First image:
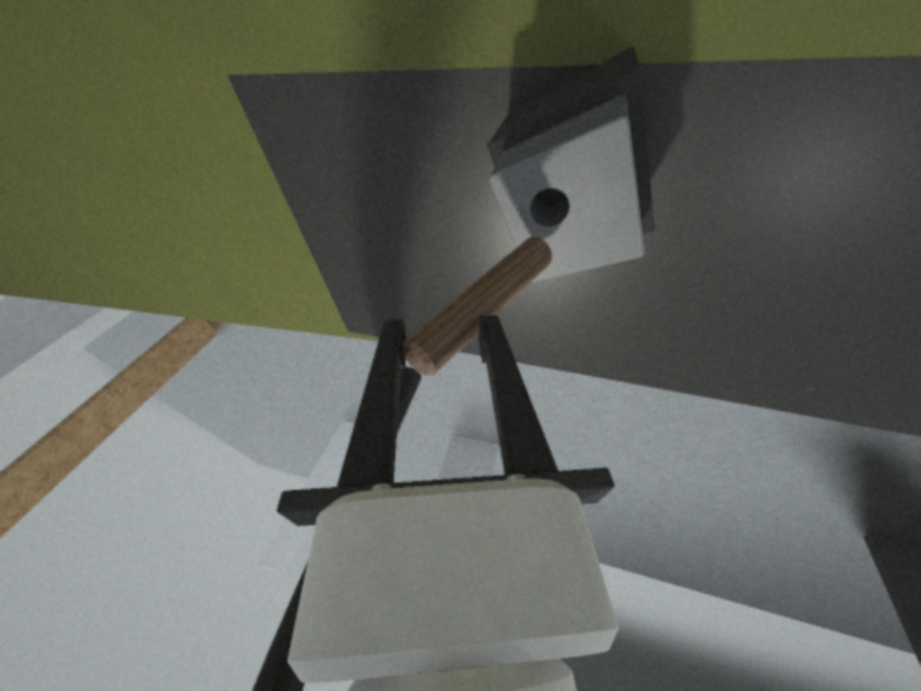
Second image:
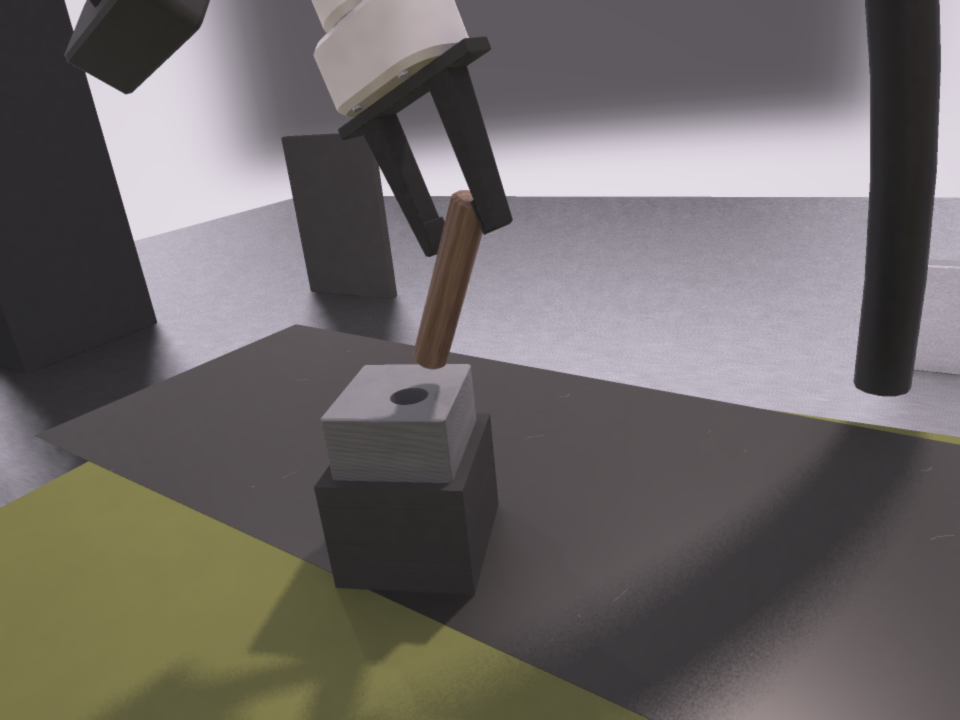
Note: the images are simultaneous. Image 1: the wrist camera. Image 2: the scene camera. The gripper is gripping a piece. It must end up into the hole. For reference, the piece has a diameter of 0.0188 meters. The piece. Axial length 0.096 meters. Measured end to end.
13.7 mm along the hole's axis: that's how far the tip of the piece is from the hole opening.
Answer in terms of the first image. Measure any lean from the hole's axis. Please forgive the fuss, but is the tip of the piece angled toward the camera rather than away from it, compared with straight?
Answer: Yes
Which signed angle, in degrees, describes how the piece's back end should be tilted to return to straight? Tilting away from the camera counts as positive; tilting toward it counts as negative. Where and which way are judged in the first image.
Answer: -3°
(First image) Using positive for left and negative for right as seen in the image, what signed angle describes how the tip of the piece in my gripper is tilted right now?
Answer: -23°
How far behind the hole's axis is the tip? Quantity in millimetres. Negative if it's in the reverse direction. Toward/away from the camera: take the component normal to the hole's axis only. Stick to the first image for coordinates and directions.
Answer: 17.6
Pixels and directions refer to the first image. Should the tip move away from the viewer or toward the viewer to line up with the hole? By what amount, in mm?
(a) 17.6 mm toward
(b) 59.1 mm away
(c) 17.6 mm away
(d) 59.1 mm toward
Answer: a
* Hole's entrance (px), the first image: (549, 208)
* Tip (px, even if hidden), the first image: (538, 251)
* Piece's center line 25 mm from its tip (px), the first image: (512, 274)
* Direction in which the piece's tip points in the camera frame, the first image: [0.64, -0.62, 0.46]
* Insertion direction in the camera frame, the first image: [0.28, -0.74, 0.60]
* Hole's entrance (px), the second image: (409, 396)
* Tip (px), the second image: (429, 360)
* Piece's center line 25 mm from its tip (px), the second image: (439, 323)
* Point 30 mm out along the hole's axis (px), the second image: (401, 343)
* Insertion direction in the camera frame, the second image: [0.09, 0.92, 0.38]
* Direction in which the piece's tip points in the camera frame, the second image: [-0.25, 0.79, 0.56]
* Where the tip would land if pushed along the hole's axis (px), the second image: (432, 383)
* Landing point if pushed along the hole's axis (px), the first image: (541, 238)
